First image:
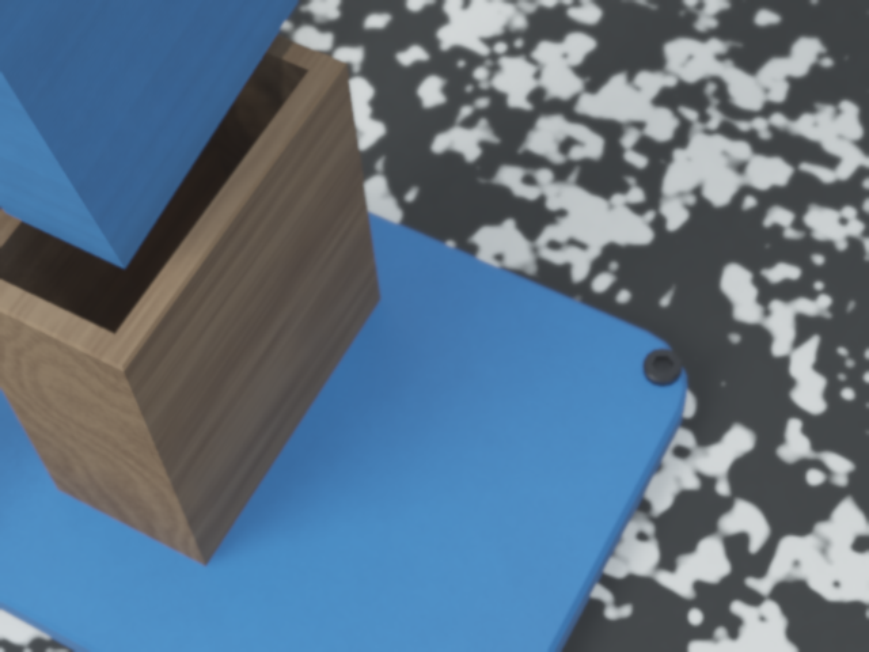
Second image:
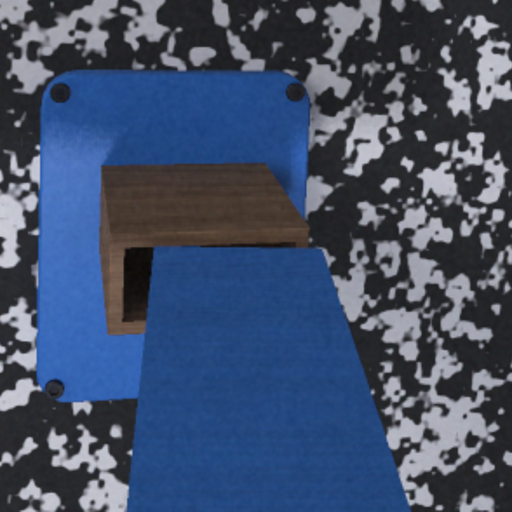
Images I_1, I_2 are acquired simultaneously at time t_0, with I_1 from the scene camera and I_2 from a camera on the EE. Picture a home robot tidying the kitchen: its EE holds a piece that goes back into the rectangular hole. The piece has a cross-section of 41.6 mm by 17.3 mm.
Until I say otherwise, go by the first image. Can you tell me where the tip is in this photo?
[156, 102]

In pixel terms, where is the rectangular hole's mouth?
[150, 167]

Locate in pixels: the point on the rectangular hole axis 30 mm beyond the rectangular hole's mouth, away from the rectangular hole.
[97, 1]

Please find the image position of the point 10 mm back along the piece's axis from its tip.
[134, 57]

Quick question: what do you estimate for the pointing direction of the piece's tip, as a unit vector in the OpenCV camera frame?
[0.11, 0.41, 0.91]

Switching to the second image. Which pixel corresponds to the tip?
[237, 280]

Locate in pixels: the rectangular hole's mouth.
[210, 281]

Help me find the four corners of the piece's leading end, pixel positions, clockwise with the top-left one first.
[154, 246], [322, 248], [318, 314], [152, 313]

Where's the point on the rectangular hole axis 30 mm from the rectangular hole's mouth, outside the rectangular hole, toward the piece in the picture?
[230, 336]

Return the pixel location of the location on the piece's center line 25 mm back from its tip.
[242, 327]

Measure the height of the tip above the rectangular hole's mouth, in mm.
4.8

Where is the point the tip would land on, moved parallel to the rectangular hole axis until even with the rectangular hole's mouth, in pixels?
[234, 273]

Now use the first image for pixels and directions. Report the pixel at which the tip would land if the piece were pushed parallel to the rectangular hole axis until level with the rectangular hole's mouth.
[164, 126]

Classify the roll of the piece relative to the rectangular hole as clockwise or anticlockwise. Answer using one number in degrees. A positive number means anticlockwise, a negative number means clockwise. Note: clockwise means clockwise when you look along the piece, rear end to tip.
0

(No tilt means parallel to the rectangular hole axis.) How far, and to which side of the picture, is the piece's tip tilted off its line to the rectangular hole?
5° to the right

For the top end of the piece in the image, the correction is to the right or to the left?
right

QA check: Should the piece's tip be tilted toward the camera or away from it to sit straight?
The tip should be tilted 5° toward the camera.

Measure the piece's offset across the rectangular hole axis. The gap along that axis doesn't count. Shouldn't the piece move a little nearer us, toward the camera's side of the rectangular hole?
Yes
